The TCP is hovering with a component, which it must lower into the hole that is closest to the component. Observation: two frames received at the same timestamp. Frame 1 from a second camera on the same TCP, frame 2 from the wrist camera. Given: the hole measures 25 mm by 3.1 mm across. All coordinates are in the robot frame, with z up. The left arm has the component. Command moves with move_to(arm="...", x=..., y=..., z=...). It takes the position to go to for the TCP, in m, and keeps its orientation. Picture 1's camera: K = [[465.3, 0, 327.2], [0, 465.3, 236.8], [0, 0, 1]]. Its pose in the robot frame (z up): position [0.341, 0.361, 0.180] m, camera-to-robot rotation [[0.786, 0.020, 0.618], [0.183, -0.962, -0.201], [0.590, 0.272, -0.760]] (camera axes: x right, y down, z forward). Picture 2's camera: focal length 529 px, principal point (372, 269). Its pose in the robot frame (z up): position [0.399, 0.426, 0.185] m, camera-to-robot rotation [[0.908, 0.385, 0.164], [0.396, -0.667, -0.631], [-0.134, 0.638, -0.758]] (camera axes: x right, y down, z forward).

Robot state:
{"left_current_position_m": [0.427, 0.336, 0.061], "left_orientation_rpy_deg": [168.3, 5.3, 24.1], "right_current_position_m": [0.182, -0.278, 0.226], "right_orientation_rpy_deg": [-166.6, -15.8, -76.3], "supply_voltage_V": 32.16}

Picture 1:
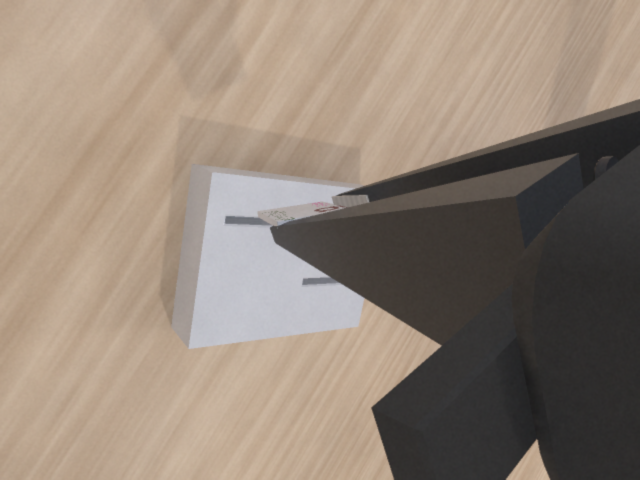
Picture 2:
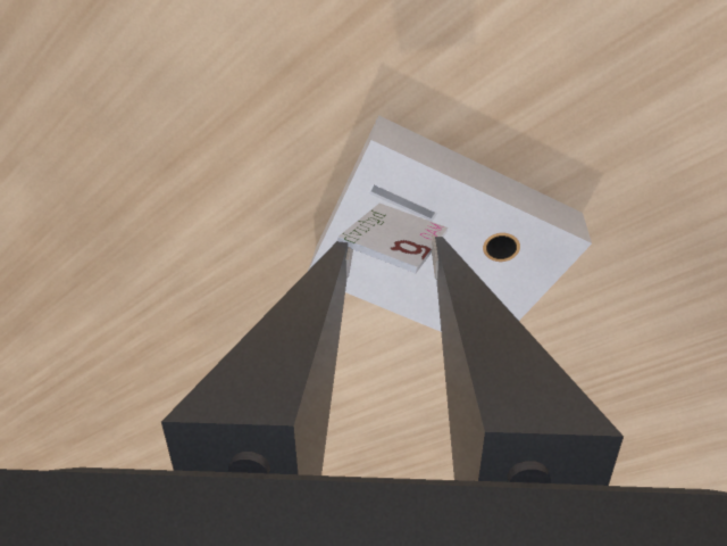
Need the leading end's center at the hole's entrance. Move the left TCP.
move_to(arm="left", x=0.426, y=0.326, z=0.039)
